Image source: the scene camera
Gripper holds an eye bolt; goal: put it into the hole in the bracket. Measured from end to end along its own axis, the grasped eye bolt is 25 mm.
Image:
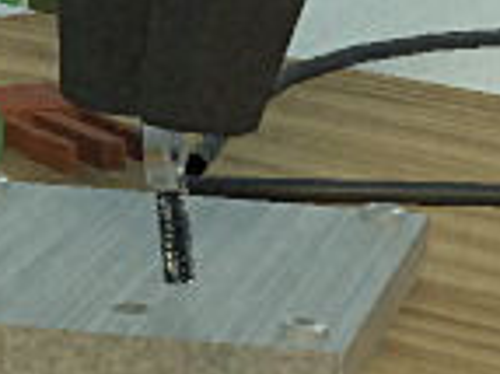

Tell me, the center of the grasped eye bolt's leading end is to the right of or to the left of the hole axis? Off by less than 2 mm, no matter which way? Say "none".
Right
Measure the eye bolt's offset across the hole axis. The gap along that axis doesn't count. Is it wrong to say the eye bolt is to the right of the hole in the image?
No
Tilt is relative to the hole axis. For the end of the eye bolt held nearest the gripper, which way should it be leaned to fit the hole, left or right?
right
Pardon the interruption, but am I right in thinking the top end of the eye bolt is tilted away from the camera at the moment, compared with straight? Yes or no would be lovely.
No
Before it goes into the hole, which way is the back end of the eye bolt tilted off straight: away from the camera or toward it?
The back end is tilted 8° toward the camera.
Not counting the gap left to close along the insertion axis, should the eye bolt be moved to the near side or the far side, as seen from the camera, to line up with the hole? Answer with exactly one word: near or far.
near
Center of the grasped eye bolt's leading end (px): (180, 279)
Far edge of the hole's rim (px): (131, 303)
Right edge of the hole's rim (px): (153, 309)
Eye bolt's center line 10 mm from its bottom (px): (171, 200)
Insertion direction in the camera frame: [-0.05, 1.00, 0.08]
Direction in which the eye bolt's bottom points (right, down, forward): [0.08, 0.97, 0.23]
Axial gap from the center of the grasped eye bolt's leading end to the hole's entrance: 3 mm
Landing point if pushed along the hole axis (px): (179, 300)
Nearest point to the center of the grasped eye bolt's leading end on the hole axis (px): (132, 287)
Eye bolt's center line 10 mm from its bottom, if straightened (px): (184, 196)
